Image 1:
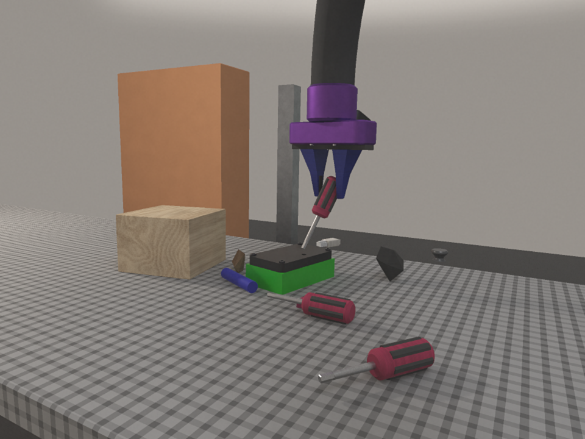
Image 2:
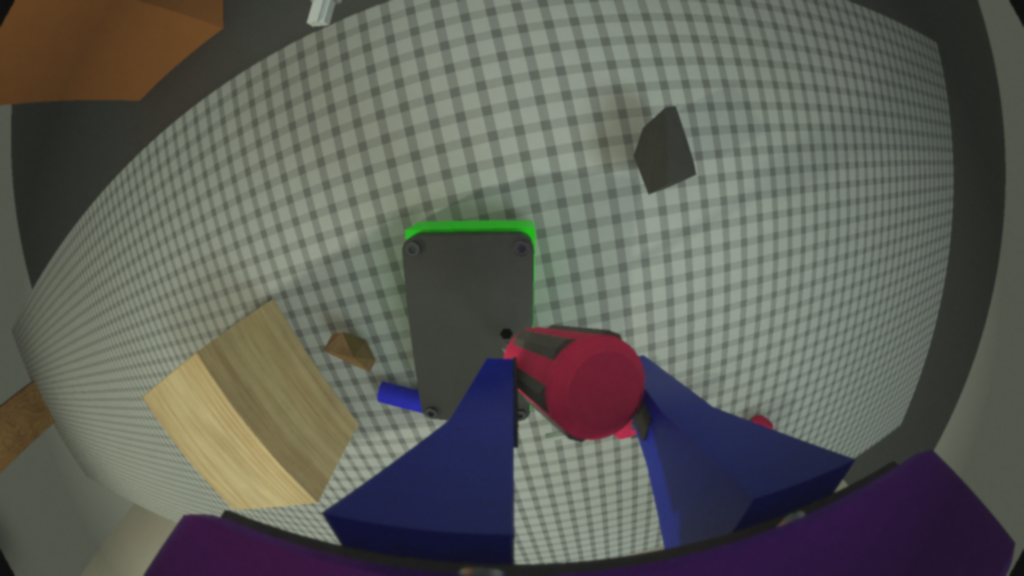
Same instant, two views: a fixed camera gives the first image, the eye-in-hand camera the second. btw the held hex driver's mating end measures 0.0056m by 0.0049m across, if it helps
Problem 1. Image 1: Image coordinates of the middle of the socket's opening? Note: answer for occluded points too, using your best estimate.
(304, 254)

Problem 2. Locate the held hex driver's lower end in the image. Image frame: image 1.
(303, 248)

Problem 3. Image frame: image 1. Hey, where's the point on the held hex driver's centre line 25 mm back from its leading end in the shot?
(311, 230)

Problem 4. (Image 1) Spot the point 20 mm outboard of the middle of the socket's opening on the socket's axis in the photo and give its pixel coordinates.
(304, 238)

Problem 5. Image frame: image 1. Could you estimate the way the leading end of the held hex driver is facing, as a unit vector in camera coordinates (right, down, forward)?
[-0.43, 0.90, 0.00]

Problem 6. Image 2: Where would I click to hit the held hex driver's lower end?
(507, 347)

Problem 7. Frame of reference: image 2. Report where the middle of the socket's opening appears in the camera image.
(506, 334)

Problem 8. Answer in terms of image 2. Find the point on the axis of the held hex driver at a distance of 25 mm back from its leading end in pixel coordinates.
(520, 353)

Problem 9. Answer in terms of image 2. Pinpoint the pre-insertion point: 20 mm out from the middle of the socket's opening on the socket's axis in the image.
(505, 355)

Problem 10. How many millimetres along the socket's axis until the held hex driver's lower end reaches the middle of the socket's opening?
8.0 mm

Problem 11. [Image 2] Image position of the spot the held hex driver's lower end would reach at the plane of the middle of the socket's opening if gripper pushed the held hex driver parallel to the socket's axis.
(507, 339)

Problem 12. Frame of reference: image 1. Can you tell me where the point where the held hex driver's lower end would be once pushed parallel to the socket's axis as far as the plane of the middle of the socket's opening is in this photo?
(302, 254)

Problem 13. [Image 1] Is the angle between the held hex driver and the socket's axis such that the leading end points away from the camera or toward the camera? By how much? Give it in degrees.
10.1 degrees toward

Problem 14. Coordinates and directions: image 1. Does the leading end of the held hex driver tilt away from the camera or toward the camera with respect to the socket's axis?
toward

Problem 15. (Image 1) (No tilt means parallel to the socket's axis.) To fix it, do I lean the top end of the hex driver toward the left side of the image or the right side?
Left side

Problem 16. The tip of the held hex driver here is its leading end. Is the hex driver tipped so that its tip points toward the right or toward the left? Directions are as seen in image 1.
Its tip points toward the left.

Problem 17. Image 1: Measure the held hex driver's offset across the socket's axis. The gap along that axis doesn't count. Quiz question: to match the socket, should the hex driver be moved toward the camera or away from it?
Away from it
